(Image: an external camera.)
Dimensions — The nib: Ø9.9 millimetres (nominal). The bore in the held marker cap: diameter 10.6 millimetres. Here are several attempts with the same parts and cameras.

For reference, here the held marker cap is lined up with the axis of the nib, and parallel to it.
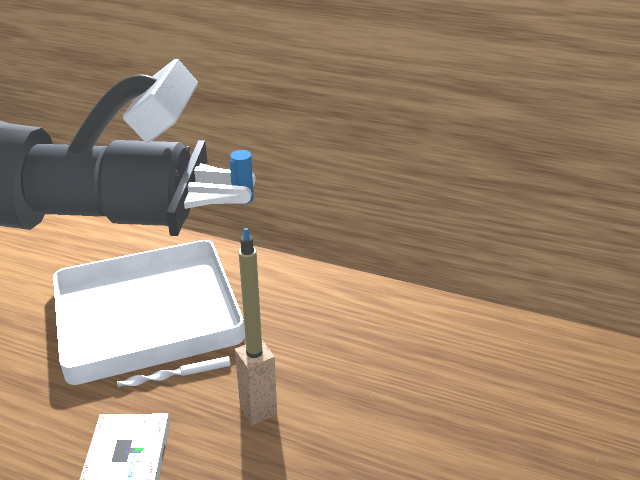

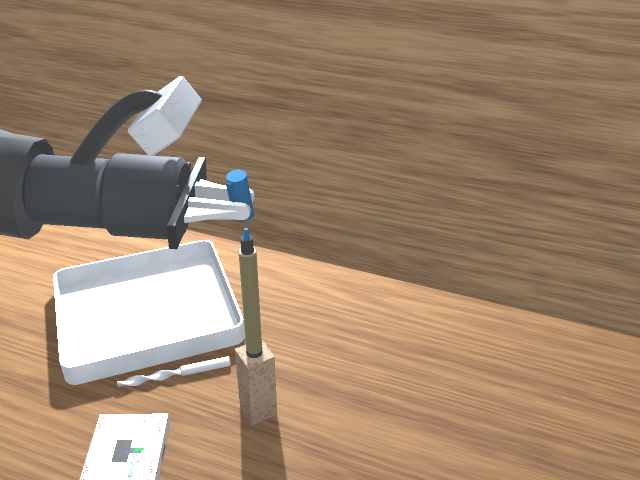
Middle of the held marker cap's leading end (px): (244, 215)
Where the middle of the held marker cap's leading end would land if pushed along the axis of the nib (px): (245, 229)

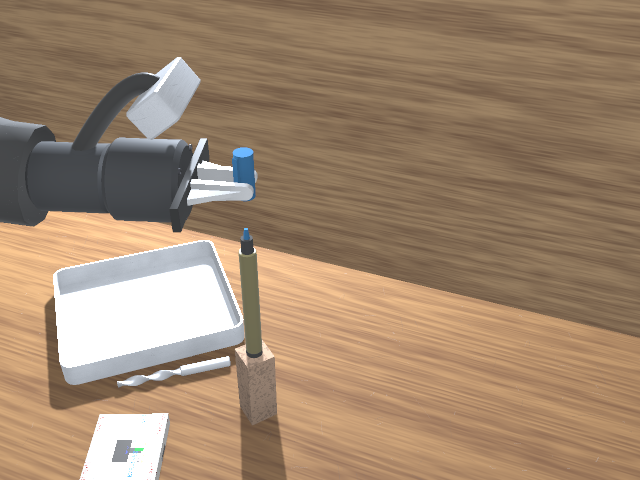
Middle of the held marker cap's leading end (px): (245, 196)
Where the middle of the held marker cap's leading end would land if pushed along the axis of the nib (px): (247, 225)

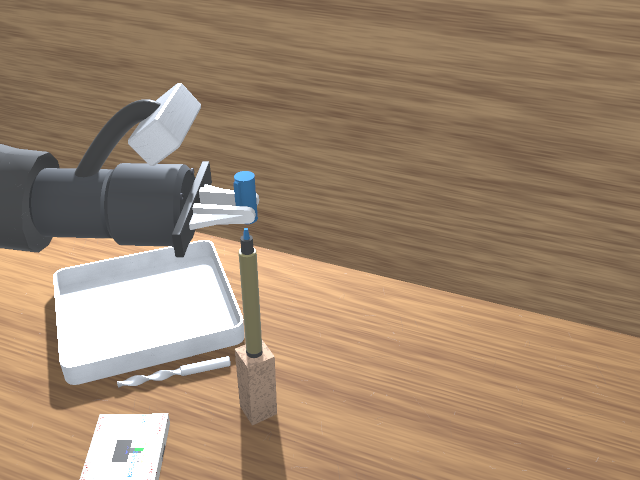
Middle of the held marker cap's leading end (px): (248, 219)
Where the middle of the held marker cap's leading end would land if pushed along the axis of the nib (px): (248, 231)

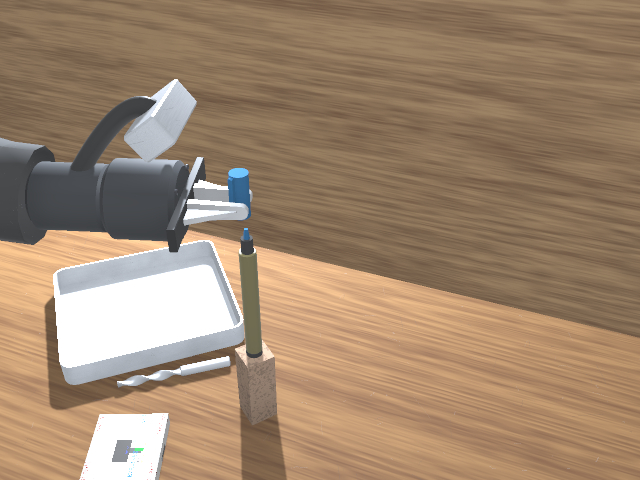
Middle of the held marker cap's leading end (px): (241, 215)
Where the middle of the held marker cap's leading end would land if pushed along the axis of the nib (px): (242, 225)

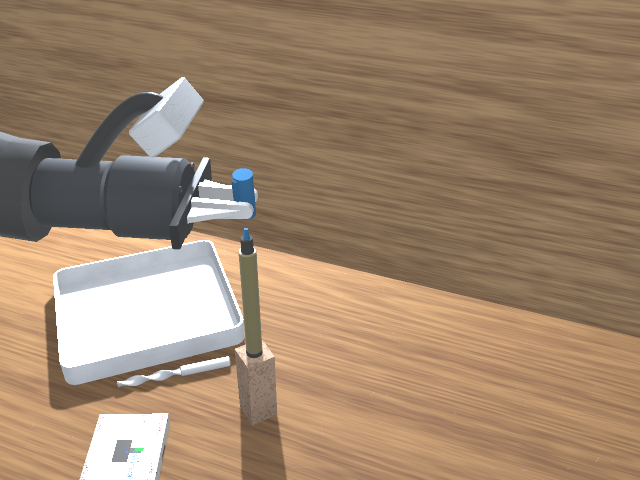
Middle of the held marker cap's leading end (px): (246, 214)
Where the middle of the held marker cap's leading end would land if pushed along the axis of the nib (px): (247, 227)

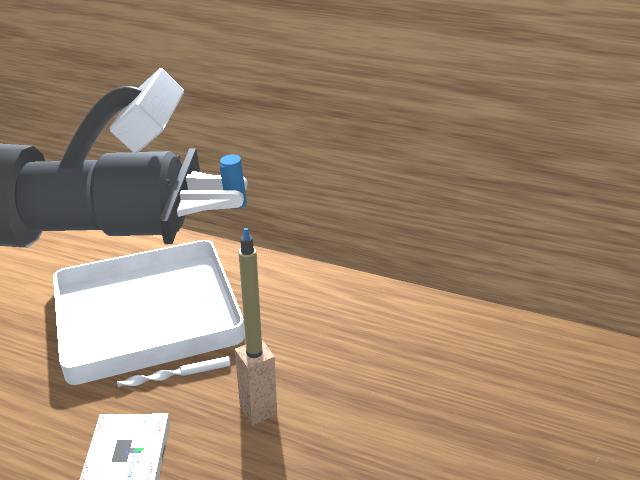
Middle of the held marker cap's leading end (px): (237, 203)
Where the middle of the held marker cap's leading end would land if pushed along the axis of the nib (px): (239, 230)

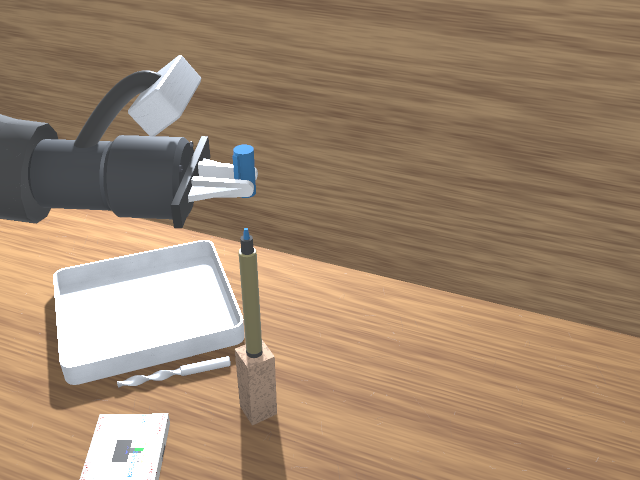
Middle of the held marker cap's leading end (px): (246, 193)
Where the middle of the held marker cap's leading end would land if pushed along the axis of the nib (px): (248, 221)
